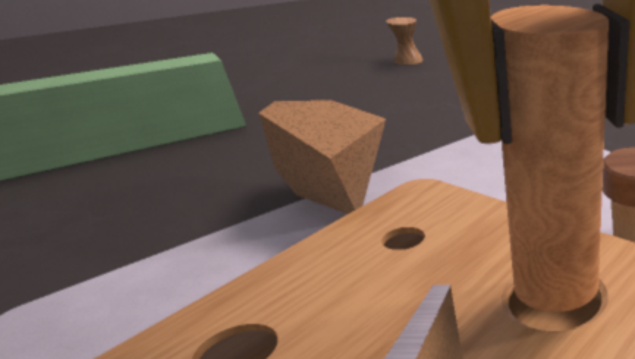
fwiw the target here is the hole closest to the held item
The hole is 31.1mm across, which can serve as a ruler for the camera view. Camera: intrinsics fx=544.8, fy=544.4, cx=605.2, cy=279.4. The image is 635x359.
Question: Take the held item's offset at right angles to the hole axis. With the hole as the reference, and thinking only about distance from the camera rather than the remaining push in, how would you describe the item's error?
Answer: Closer to the camera than the target
